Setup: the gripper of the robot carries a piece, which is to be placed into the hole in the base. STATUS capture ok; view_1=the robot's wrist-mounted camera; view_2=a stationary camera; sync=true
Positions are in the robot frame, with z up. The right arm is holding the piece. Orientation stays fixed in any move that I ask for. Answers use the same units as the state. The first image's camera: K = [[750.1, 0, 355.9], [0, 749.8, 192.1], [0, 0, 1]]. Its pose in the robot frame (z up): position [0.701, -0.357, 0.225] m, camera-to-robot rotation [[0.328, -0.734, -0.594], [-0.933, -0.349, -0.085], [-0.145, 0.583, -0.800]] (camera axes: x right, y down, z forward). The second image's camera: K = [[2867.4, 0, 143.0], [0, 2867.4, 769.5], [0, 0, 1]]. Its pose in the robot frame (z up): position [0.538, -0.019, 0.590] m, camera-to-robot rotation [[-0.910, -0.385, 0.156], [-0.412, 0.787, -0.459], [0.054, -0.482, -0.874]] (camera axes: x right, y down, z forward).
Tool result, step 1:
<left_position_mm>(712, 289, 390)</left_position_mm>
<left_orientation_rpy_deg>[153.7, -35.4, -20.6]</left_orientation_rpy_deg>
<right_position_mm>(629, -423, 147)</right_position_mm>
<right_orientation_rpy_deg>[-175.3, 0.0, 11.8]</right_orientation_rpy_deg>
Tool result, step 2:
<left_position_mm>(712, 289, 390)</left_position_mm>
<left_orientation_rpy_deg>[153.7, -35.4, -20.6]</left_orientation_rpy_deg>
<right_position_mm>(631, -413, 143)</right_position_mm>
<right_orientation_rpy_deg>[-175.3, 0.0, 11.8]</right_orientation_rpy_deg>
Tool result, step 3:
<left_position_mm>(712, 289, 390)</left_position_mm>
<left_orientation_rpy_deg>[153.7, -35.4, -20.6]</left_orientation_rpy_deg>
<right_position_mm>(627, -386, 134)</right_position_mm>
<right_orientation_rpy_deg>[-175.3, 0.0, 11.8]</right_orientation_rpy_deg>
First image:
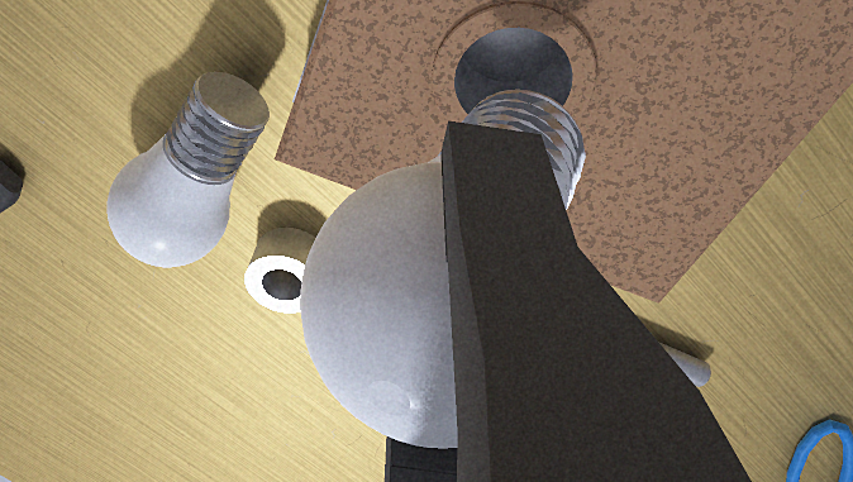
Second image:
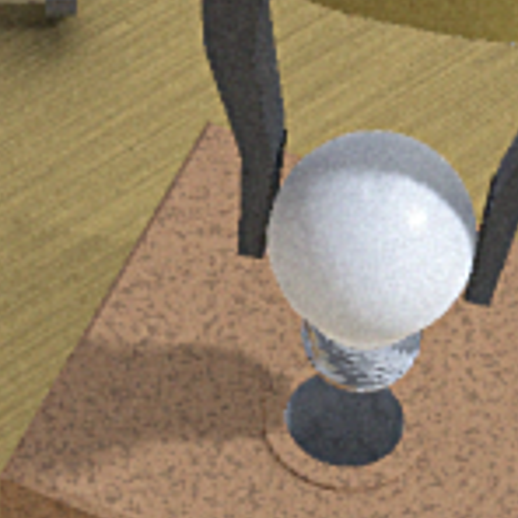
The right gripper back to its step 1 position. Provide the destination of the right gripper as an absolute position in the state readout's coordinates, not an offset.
(629, -423, 147)
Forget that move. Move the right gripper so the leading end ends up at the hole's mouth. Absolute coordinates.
(627, -385, 107)
